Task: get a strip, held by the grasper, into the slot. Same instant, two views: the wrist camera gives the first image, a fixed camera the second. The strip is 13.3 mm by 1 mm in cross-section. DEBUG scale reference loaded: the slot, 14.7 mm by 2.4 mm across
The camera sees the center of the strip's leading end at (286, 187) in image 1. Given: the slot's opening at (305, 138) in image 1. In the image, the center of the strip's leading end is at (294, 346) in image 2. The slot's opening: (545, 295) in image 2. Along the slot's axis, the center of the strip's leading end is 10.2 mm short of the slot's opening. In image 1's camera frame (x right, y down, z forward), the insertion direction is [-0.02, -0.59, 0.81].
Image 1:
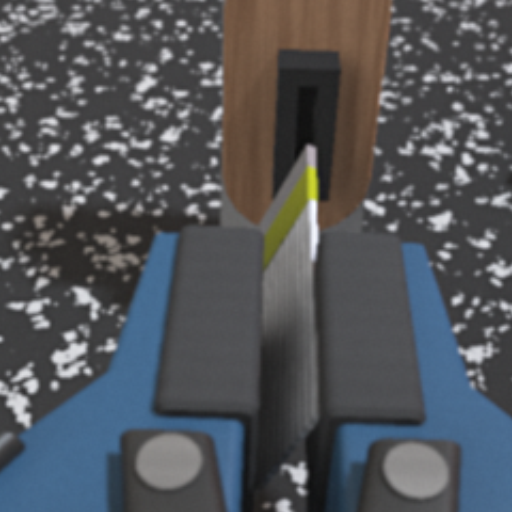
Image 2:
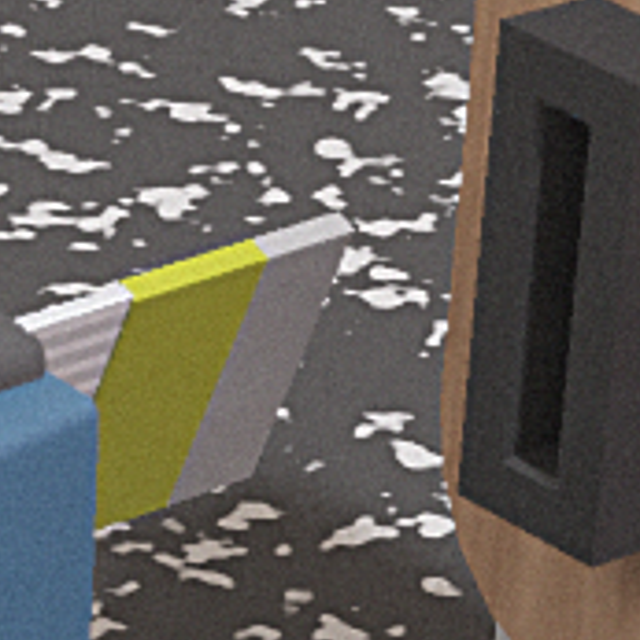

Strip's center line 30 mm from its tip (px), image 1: (285, 384)
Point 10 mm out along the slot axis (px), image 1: (308, 183)
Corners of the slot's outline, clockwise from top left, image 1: (298, 87), (318, 87), (310, 185), (292, 184)
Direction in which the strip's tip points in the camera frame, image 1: [0.01, -0.62, 0.78]
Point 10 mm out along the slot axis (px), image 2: (345, 356)
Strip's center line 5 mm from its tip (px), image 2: (187, 382)
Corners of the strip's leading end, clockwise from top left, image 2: (338, 211), (354, 230), (251, 476), (236, 458)
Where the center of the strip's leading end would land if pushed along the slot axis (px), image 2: (498, 284)
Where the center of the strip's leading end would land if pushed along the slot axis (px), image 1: (284, 141)
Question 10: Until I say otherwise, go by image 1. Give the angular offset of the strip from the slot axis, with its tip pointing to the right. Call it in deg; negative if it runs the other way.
1
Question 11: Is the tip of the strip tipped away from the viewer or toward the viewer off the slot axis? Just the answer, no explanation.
Toward
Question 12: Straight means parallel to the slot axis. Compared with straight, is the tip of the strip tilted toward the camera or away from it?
The tip is tilted 2° toward the camera.
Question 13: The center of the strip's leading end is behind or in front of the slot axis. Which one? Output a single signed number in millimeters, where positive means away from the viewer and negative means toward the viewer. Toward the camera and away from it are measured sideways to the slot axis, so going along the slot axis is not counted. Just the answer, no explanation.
0.3
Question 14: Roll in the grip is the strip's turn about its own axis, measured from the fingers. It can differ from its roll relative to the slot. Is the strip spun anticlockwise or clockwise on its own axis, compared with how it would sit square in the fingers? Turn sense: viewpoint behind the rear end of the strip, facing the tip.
Clockwise
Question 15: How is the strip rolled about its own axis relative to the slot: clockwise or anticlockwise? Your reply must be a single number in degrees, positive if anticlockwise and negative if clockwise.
-23
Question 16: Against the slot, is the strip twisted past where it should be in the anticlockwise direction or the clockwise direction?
clockwise
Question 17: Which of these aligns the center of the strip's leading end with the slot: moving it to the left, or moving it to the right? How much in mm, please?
Right, 2.6 mm
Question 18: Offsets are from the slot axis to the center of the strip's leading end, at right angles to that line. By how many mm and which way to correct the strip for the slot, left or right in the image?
2.6 mm right
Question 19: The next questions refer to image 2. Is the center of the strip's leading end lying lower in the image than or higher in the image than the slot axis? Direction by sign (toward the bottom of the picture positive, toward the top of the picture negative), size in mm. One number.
-0.9
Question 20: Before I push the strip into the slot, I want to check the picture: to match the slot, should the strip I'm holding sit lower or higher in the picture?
lower
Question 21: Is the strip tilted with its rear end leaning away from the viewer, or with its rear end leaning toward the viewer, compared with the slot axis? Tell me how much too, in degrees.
Away, 2 degrees
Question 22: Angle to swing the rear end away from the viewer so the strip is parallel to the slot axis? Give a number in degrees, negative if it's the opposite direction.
-2
